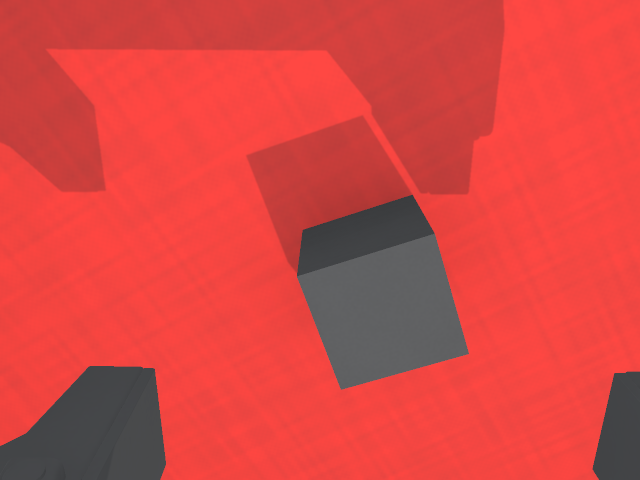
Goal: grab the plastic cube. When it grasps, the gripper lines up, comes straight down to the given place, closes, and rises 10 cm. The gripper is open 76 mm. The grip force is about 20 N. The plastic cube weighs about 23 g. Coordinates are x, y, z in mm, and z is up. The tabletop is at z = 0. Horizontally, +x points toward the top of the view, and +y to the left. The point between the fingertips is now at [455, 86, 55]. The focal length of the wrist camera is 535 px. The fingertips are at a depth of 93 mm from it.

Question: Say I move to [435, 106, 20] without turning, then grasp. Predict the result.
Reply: A finger catches its edge, and pushes it aside.
